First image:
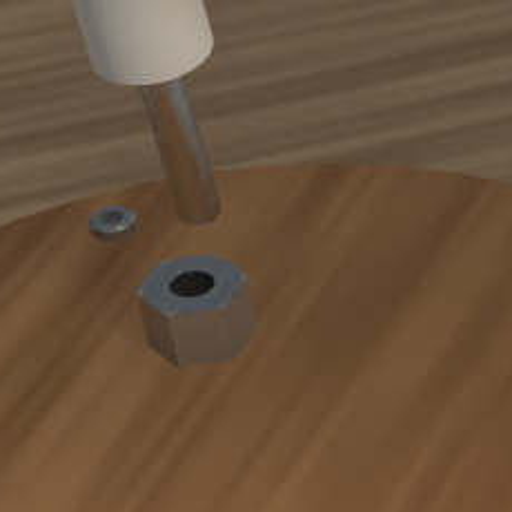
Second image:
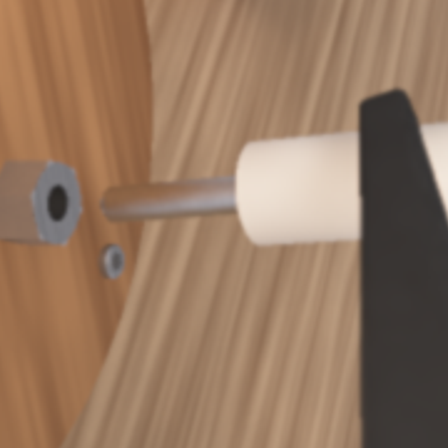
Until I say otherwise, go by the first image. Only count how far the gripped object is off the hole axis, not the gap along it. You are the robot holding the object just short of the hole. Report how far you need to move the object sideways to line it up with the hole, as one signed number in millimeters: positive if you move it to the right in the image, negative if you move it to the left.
-2 mm

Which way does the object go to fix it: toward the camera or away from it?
Away from the camera, 2 mm.

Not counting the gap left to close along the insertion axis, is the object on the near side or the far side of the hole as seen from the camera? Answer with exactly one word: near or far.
near

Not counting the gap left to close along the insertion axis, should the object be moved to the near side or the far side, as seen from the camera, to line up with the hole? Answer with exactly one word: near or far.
far

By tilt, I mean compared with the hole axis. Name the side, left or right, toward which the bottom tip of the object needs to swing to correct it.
left

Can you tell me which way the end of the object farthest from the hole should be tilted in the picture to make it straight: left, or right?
Right
